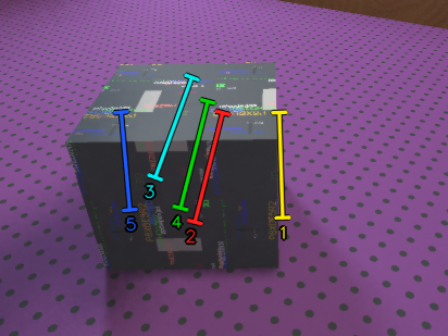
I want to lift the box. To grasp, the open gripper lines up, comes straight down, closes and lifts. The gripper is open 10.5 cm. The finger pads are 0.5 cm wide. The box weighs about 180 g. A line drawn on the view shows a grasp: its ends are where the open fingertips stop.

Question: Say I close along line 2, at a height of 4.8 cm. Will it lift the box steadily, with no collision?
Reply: Yes
